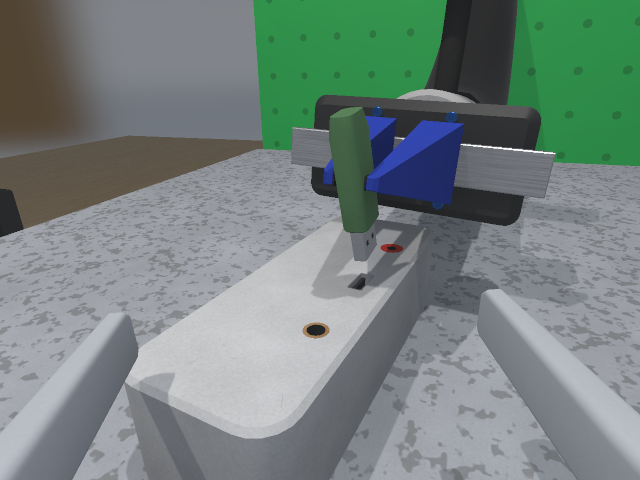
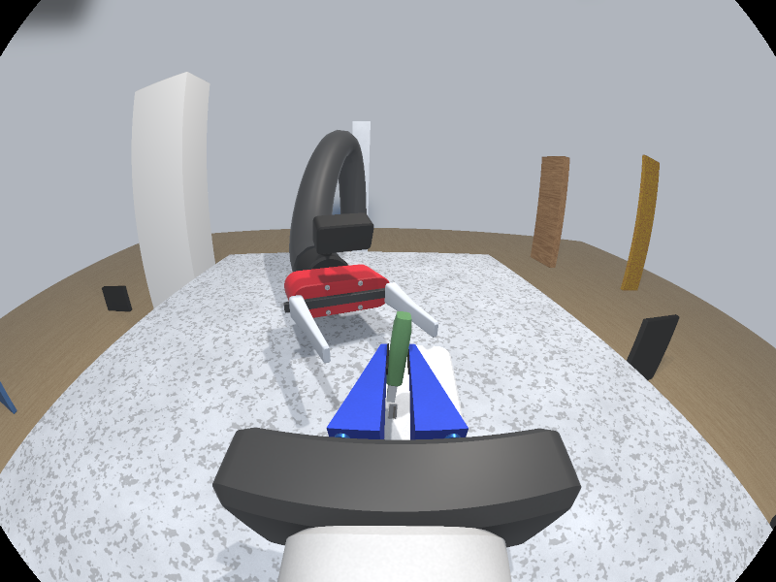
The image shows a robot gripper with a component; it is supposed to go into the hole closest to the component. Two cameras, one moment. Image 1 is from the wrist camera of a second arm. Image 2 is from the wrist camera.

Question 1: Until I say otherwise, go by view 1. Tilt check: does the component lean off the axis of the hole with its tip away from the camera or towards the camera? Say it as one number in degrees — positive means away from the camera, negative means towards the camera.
6.6
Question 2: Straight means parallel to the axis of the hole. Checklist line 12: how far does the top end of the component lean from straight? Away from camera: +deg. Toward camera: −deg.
-6.6°
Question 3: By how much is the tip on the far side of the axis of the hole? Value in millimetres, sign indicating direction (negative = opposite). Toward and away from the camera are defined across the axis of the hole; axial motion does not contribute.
-0.9
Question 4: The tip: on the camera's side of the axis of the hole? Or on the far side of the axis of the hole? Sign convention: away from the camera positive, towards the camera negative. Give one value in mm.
-0.9
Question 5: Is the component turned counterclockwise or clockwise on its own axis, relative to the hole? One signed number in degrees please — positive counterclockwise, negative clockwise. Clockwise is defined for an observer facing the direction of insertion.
2.1
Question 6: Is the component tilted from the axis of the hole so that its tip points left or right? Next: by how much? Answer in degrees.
Right, 8.3°
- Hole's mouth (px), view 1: (361, 281)
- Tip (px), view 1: (365, 252)
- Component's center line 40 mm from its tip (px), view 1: (350, 142)
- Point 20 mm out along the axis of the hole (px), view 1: (362, 231)
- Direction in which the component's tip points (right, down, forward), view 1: [0.17, 0.87, 0.46]
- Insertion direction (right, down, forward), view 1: [0.02, 0.93, 0.37]
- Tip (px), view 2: (390, 396)
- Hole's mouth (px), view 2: (392, 411)
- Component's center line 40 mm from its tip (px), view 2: (401, 332)
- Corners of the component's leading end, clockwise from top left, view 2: (386, 390), (394, 391), (394, 402), (386, 402)
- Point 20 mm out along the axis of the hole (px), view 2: (394, 386)
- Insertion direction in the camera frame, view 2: [-0.03, 0.92, 0.38]
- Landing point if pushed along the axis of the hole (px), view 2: (389, 410)
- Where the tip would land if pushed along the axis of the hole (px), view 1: (365, 282)
